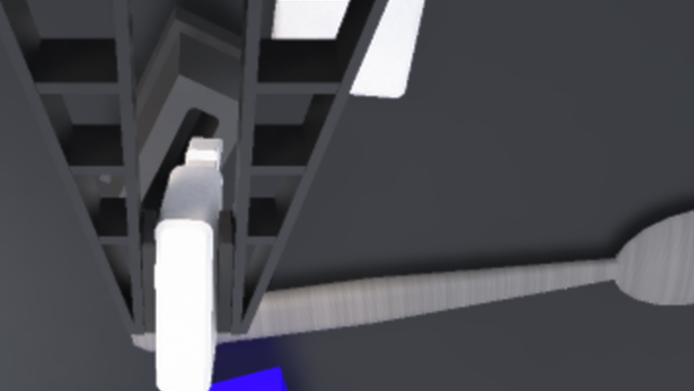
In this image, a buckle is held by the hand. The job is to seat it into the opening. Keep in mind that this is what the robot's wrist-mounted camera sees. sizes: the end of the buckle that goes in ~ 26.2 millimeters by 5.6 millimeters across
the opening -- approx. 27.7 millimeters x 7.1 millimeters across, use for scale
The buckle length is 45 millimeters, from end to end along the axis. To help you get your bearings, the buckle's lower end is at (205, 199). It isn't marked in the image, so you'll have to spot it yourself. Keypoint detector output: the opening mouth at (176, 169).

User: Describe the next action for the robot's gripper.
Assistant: Swing the buckle's back end 5° to the right and 6° further from the camera, pivoting on its tip. Roll it 26° clockwise, as seen from its back end. Move the buckle 5.6 mm to the left and 6.8 mm further from the camera. Then guide it straight in.
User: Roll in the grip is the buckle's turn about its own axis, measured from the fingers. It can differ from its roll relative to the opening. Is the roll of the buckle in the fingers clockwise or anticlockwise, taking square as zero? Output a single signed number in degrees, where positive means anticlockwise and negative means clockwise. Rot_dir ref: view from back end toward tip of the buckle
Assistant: 0
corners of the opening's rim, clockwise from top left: (190, 105), (222, 119), (164, 228), (134, 216)
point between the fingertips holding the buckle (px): (187, 316)
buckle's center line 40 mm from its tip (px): (186, 299)
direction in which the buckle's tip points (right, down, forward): [0.09, -0.56, 0.83]
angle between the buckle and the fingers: 68°
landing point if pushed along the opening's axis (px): (204, 138)
